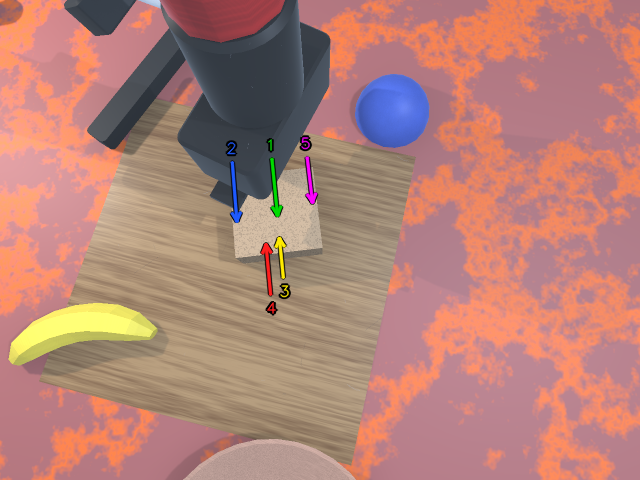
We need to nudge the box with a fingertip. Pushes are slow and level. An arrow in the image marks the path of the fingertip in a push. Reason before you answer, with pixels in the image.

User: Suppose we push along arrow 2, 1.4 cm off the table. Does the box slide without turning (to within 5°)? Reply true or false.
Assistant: Center of mass: [277, 216]
Path: [232, 162] to [236, 221]
Looking along the push, its line passes 3.5 cm right of the center of mass.
Pushing on the right turns it counterclockwise.
Answer: false
